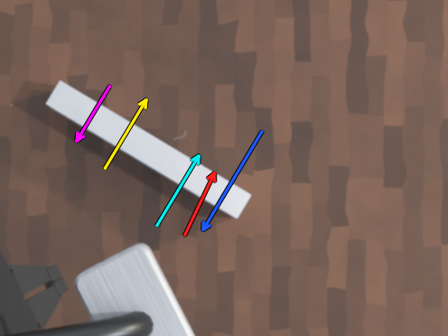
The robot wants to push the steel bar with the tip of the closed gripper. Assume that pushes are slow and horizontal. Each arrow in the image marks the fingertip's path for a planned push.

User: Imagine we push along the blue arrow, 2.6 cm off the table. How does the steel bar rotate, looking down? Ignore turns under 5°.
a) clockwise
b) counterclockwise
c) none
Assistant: a
